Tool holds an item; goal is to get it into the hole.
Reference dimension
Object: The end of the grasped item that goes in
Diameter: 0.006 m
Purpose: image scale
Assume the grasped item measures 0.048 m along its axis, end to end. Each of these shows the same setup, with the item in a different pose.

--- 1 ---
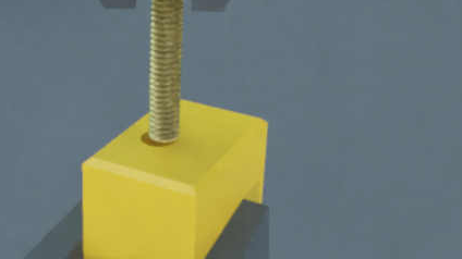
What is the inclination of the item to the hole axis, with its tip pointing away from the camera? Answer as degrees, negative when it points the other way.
0

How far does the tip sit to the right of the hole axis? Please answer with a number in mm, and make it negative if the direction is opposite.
1.0

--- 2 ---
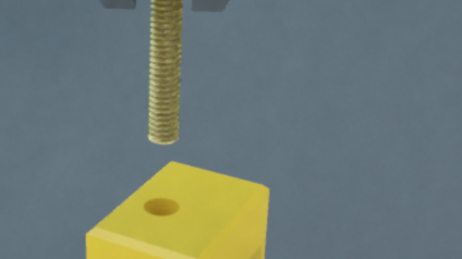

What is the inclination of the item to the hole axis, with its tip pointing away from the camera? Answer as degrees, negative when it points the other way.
0

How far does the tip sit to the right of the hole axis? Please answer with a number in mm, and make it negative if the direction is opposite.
0.0

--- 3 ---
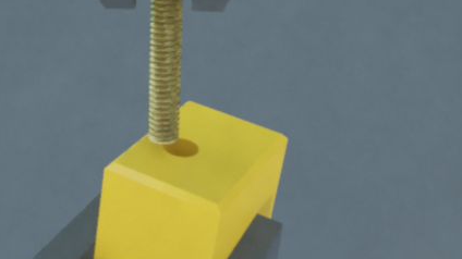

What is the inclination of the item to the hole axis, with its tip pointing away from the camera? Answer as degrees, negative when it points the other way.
-4

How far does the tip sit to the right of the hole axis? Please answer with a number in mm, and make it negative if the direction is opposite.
-3.6

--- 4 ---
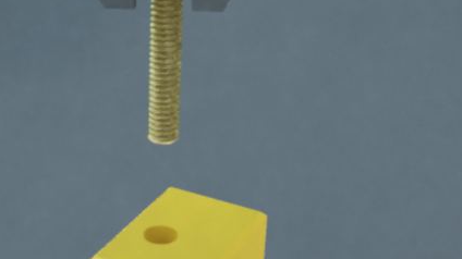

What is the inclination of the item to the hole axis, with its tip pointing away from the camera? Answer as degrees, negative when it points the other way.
0

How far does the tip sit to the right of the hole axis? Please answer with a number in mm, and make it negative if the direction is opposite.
0.0

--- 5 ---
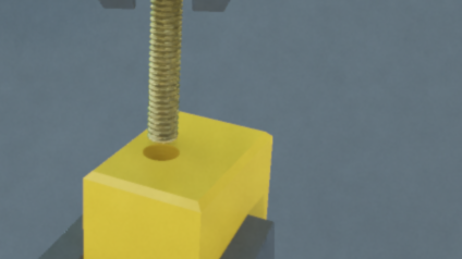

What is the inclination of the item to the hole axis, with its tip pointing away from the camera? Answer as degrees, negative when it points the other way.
0

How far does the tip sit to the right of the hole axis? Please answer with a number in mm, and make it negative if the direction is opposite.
0.2
